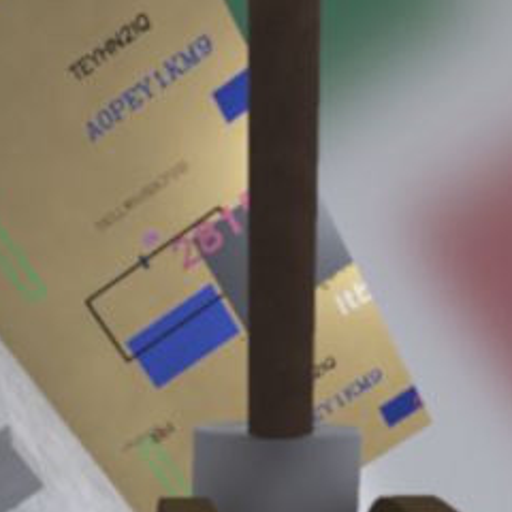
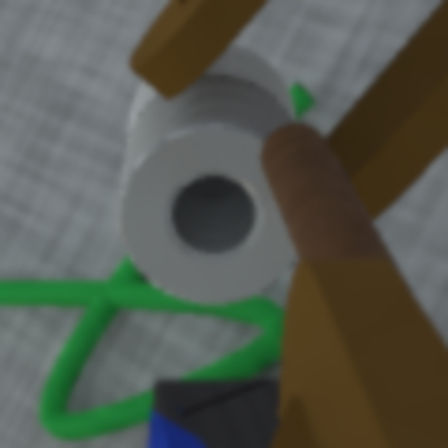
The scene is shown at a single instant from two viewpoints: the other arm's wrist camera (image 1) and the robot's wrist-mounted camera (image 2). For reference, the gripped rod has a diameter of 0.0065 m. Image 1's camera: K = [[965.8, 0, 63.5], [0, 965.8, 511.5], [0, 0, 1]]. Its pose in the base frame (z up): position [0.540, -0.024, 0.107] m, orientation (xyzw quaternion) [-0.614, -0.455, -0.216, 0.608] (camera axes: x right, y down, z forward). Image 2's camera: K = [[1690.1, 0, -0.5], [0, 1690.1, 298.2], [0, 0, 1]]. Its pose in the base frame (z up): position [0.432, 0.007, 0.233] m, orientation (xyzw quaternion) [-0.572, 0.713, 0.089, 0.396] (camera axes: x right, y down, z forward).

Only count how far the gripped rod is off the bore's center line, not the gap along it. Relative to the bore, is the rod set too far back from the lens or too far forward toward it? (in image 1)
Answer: Too far forward toward the lens, 9.7 mm.
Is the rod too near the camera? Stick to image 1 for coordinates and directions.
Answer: Yes
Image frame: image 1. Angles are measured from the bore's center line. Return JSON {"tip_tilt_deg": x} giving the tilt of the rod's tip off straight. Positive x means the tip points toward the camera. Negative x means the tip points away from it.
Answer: {"tip_tilt_deg": -5}
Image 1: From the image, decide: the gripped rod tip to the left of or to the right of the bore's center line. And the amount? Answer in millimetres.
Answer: Right, 0.4 mm
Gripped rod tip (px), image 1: (280, 432)
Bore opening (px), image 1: (276, 427)
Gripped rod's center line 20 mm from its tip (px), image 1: (282, 225)
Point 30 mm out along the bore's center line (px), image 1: (285, 142)
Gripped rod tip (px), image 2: (295, 156)
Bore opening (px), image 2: (213, 217)
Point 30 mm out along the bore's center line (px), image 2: (215, 345)
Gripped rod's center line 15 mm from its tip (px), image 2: (318, 204)
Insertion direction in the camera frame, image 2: [0.11, -0.38, 0.92]
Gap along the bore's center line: 0.4 mm
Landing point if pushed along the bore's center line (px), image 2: (294, 155)
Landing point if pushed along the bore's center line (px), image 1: (280, 436)
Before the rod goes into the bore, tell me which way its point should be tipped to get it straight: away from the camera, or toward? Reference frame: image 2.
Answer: Toward
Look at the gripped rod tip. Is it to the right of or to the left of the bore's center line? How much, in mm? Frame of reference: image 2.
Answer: Right, 8.0 mm
